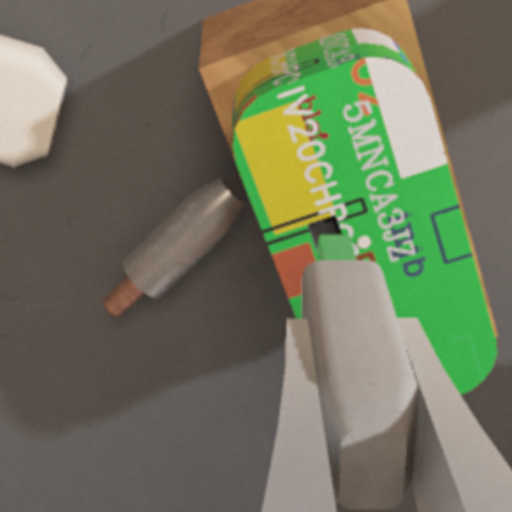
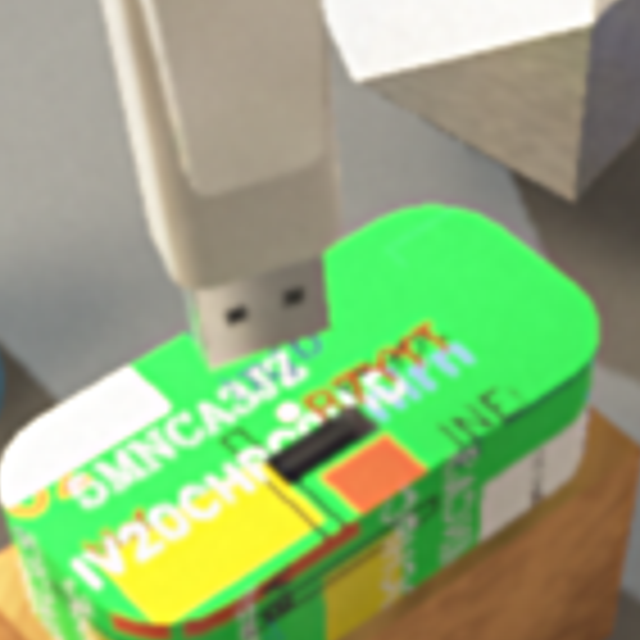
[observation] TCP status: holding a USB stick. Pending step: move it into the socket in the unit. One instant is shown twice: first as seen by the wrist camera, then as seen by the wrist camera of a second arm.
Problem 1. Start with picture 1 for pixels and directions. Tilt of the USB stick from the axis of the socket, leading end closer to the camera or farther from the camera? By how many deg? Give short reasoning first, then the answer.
Leading end at x=333, y=273
30 mm back along its center line: x=354, y=381
If it were straight, that would be at x=357, y=392
The difference has a component of 11.9 px closer to the camera
At about 7.15 px/mm, that's 11.9 / 7.15 = 1.7 mm
Its back end leans asin(1.7 / 30) = 3° that way, so its leading end points farther from the camera
Answer: 3° farther

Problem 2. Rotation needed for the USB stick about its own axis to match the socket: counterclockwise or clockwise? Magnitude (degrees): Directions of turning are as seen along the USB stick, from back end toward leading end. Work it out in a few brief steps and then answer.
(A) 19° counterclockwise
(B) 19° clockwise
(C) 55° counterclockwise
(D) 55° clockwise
Across its leading end, its midline runs from x=317, y=273 to x=348, y=273
Matched to the socket, that would run from x=317, y=278 to x=348, y=268
So it's rolled about 19° clockwise
Answer: A

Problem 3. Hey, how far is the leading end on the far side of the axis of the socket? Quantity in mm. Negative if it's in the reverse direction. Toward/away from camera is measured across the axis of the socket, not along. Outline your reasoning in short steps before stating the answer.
Picture 1: leading end at x=333, y=273, socket at x=332, y=251
Picture 2: leading end at x=263, y=335, socket at x=321, y=444
Let g be the gap along the axis, d the offset away from picture 1's camera, and s the offset to the right in picture 1
s ≈ -0.6 mm
In picture 1 it looks 3.1 mm out along the axis: 0.45 g + 0.89 d = 3.1
In picture 2 it looks 9.9 mm out along the axis: 0.67 g + 0.38 d + 0.63 s = 9.9
Solving: g = 18.7 mm, d = -6.0 mm
Answer: -6.0
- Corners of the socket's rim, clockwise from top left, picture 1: x=306, y=223, x=335, y=214, x=357, y=278, x=329, y=287
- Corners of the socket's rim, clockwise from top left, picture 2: x=258, y=460, x=353, y=401, x=384, y=428, x=289, y=489
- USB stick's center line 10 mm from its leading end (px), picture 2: x=250, y=251
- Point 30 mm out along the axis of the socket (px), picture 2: x=310, y=205
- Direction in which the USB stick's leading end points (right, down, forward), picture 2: [0.04, 0.50, 0.87]
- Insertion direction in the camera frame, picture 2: [-0.01, 0.53, 0.85]
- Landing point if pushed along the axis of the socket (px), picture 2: x=274, y=473
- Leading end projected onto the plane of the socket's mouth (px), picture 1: x=321, y=219

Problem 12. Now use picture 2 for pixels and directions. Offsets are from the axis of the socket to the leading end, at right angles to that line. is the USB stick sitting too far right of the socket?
no

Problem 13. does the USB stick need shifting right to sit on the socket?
yes
